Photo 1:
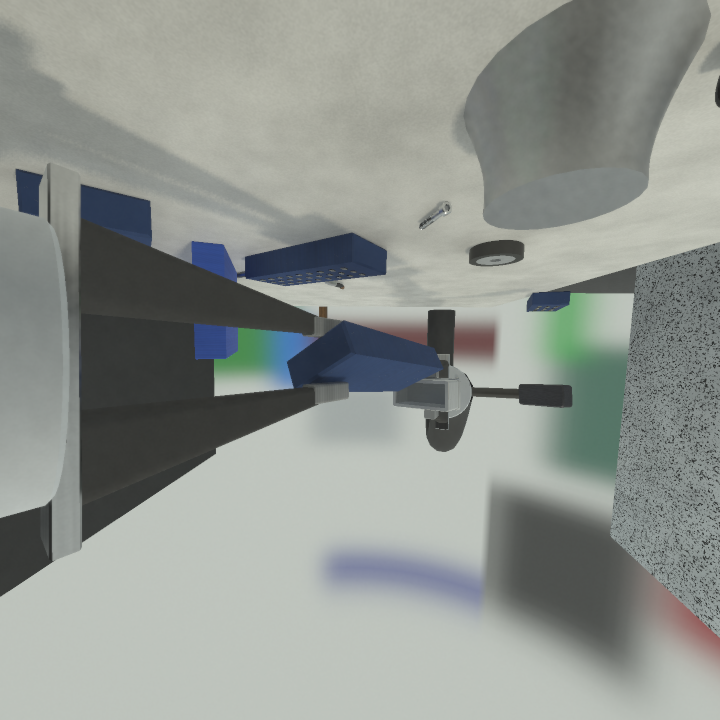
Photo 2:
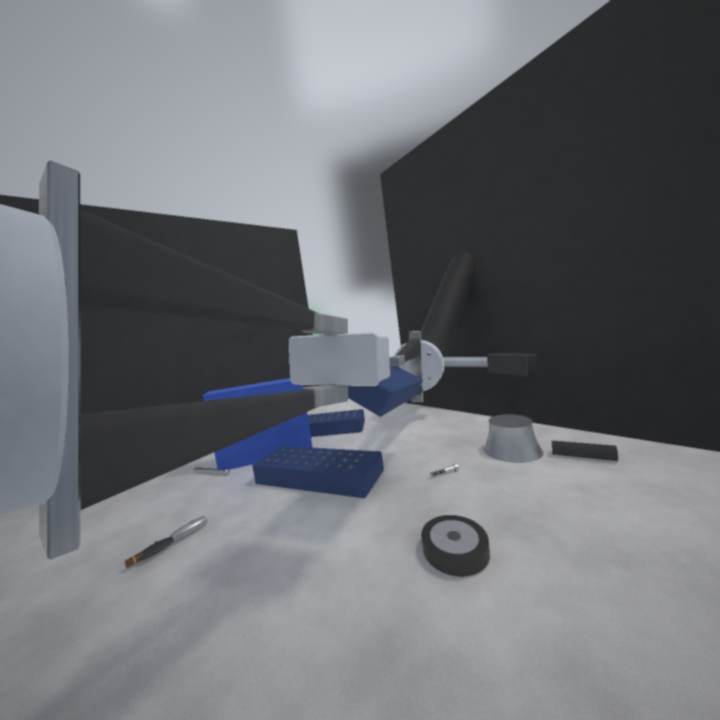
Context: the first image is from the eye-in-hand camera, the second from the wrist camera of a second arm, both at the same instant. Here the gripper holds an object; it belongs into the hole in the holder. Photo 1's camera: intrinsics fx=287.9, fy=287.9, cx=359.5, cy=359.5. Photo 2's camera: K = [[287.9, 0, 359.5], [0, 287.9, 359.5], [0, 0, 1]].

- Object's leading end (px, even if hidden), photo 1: (415, 370)
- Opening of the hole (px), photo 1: (418, 394)
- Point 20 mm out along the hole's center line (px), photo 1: (408, 395)
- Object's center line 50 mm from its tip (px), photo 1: (386, 366)
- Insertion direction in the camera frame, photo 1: [0.60, 0.03, 0.80]
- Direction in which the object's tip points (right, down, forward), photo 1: [0.59, 0.08, 0.80]
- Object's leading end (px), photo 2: (356, 388)
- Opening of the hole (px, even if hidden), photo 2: (350, 357)
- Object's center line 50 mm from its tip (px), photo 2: (378, 382)
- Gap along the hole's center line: 7.6 mm
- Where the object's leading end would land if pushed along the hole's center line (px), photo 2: (351, 389)
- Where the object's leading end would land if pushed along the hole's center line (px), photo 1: (419, 370)
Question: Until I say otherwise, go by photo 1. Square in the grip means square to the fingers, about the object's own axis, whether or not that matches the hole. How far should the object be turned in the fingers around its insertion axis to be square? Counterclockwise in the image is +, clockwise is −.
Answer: -27°
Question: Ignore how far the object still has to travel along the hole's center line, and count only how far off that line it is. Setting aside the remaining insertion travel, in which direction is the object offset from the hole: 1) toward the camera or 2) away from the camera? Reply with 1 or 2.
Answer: 1
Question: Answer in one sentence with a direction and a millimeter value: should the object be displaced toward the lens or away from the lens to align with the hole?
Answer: It should be displaced 2.8 mm away from the lens.
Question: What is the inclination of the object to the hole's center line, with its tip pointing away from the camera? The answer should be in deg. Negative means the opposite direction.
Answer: 1
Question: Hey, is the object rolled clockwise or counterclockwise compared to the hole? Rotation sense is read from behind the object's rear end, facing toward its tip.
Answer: Counterclockwise
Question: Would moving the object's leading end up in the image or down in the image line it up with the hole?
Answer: Down
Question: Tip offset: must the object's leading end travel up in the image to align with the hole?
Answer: No
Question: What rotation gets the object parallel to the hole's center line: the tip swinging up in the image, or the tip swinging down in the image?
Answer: Up
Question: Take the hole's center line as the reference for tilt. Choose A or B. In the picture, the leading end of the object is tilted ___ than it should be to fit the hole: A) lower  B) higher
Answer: A
